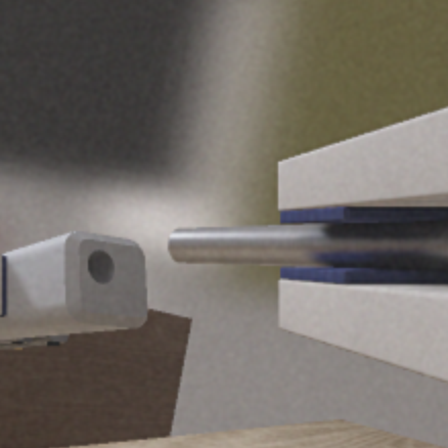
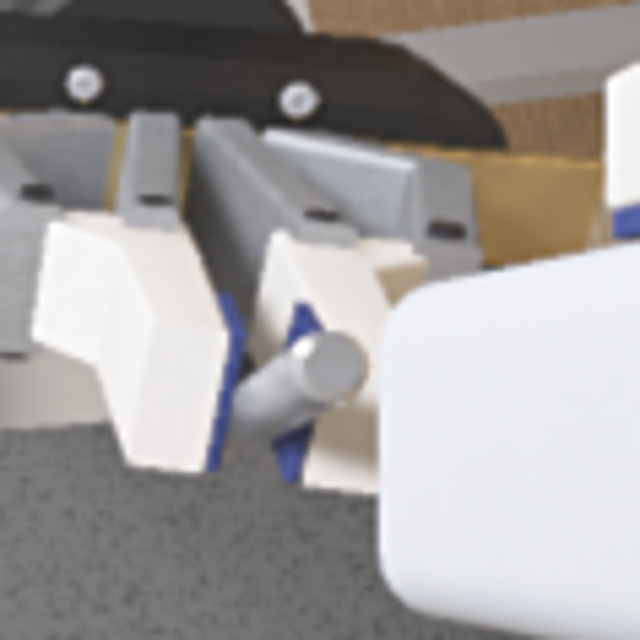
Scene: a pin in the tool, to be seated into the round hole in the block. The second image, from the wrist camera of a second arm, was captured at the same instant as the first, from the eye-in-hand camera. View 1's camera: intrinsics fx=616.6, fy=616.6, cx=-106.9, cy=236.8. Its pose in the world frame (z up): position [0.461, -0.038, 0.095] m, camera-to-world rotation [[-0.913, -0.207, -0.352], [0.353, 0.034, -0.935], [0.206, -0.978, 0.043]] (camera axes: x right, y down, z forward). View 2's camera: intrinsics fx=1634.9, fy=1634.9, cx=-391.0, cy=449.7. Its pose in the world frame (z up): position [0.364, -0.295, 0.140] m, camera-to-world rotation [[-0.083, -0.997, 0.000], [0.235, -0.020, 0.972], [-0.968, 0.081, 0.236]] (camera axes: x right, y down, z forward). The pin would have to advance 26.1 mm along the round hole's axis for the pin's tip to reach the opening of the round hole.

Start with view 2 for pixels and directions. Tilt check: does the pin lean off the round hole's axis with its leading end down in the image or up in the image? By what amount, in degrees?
up, 7 degrees

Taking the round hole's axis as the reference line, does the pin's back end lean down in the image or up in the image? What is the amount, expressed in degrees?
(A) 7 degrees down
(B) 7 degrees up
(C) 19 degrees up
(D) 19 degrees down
A

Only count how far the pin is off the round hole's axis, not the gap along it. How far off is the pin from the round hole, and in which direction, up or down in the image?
4.1 mm up

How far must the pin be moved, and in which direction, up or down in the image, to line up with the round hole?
4.1 mm down

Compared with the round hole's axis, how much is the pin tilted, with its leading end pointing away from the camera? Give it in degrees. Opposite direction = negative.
-9
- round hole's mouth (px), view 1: (101, 266)
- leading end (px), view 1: (176, 245)
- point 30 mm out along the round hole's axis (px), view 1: (208, 242)
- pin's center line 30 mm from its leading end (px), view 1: (347, 245)
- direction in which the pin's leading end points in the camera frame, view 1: [-0.48, 0.01, 0.88]
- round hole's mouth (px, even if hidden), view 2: (480, 401)
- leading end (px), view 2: (333, 365)
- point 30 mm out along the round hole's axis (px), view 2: (311, 410)
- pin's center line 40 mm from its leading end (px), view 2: (243, 420)
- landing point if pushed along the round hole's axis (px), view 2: (484, 347)
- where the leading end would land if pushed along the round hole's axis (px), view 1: (87, 266)

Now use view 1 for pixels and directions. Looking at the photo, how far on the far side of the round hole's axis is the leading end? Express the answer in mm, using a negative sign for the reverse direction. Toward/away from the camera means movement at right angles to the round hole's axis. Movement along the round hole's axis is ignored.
-4.0

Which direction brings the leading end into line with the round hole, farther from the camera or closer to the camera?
farther
